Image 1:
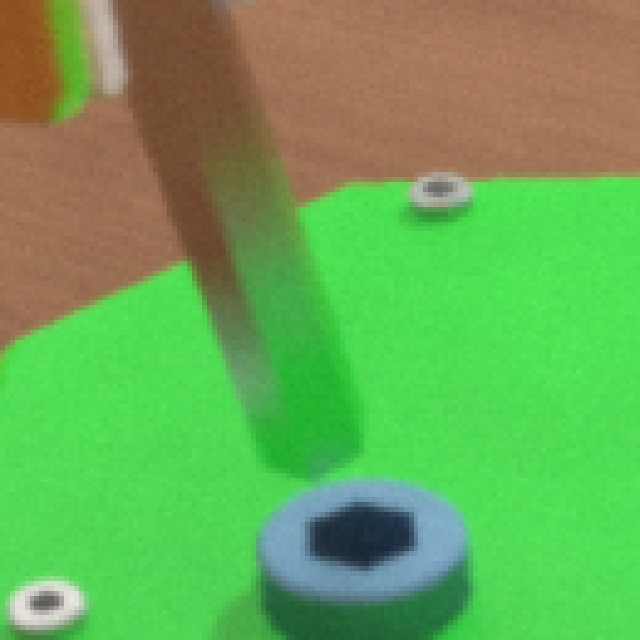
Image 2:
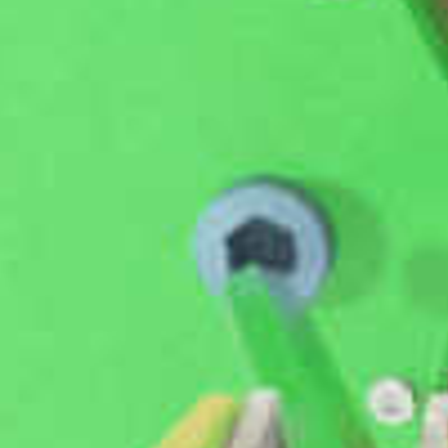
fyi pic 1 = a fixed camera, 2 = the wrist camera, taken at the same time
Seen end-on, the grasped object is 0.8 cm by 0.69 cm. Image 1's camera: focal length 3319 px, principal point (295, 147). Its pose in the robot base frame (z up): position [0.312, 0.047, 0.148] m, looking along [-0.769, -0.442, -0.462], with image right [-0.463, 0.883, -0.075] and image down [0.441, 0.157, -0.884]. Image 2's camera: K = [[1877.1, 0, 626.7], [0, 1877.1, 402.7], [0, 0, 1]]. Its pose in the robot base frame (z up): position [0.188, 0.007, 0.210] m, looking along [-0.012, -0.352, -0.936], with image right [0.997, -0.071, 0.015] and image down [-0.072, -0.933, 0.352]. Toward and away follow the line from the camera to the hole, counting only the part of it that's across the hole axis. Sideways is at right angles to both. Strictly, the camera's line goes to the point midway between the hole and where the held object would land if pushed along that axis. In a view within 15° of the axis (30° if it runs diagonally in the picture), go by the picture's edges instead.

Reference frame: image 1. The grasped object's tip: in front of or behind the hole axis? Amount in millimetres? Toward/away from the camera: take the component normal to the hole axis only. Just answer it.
1.1 mm behind
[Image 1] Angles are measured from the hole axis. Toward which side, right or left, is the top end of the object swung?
left
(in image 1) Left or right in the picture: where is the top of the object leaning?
Left
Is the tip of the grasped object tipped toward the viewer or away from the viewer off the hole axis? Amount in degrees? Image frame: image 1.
14 deg away
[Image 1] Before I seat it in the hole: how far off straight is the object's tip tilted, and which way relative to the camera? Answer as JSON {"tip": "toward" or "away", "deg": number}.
{"tip": "away", "deg": 14}
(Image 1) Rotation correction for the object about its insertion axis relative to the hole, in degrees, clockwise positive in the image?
-6
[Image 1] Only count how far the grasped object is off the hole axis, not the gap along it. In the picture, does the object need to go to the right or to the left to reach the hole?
It needs to go to the right.
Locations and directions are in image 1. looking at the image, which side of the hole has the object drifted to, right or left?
left
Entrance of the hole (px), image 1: (361, 535)
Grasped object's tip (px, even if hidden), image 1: (316, 443)
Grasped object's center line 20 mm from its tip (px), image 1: (241, 232)
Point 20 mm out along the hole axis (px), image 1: (341, 279)
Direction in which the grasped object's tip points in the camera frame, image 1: [0.24, 0.72, 0.65]
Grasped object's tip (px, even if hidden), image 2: (256, 298)
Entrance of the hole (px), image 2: (261, 253)
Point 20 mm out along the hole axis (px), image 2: (225, 312)
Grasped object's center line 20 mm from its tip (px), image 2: (285, 363)
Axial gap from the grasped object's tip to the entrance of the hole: 6.9 mm
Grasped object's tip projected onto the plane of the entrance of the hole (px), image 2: (267, 278)
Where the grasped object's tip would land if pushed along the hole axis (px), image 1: (323, 529)
